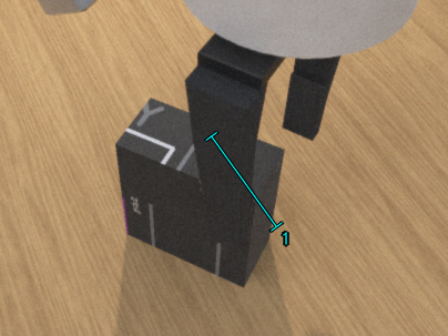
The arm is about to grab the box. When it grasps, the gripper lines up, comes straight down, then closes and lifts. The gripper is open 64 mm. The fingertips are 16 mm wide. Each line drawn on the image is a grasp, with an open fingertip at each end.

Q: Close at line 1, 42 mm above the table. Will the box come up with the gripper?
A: No.
